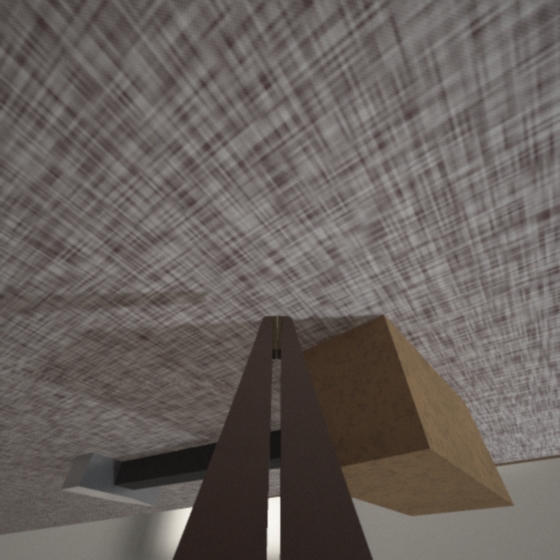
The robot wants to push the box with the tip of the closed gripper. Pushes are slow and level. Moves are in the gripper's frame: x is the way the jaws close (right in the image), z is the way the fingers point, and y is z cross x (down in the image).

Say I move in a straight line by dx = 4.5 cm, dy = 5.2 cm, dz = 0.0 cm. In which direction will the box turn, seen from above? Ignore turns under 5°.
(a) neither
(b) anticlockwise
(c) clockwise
a

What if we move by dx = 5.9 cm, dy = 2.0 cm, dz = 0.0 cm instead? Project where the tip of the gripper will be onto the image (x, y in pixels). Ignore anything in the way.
(409, 350)
